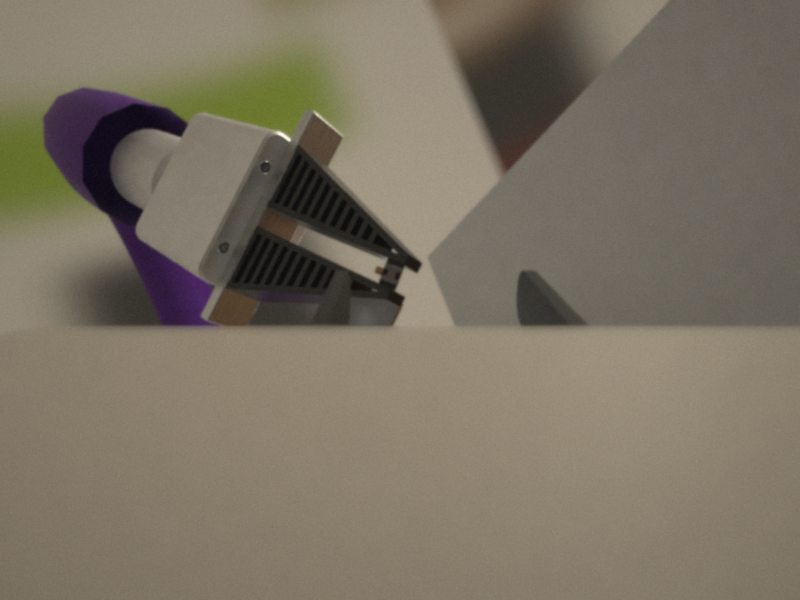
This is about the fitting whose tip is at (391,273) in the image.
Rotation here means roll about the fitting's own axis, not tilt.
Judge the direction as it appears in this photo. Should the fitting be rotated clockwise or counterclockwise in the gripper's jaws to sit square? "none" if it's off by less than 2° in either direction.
clockwise
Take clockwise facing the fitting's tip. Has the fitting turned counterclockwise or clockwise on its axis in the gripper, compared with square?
counterclockwise
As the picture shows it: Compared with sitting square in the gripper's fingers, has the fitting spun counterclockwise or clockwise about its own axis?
counterclockwise
